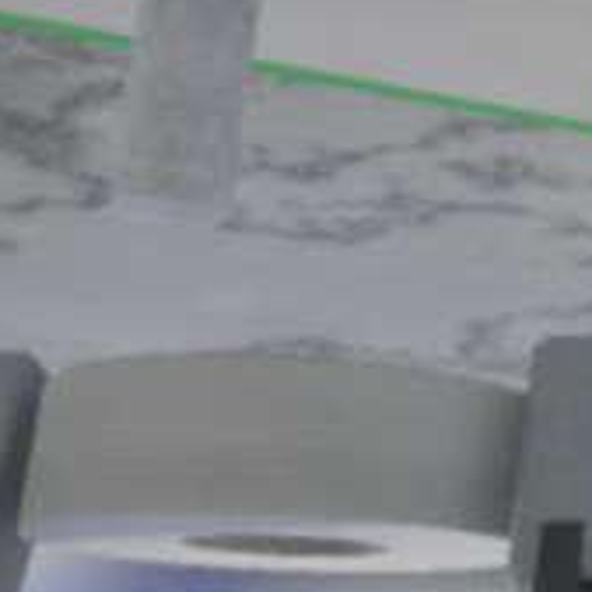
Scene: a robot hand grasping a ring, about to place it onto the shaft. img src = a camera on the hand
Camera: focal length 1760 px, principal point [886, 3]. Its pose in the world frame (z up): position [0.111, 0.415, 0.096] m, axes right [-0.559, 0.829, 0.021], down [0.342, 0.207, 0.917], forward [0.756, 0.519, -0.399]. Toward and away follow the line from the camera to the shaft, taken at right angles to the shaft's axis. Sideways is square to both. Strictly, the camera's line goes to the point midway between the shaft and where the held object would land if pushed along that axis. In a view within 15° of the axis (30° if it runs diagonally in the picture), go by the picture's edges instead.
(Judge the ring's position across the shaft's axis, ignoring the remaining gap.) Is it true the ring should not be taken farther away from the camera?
Yes
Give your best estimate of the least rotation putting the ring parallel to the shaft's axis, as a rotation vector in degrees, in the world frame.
[-1, -1, 0]
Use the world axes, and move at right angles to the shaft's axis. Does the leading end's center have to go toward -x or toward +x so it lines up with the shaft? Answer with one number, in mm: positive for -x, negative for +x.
0.0
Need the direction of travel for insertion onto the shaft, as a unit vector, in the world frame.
[0.00, 0.00, -1.00]
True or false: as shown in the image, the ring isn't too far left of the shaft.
True
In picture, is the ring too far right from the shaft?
Yes
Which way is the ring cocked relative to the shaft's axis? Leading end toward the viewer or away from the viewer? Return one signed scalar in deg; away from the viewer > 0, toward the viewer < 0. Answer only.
-1
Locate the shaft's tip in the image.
[170, 210]
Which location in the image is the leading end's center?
[307, 402]
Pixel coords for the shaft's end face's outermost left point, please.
[106, 205]
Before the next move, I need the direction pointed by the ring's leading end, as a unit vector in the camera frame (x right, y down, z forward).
[0.01, -0.92, 0.39]
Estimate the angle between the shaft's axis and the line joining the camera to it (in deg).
74°
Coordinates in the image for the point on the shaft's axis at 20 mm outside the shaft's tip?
[116, 574]
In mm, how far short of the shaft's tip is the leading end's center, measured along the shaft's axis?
10.1 mm
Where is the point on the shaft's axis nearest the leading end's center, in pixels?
[144, 387]
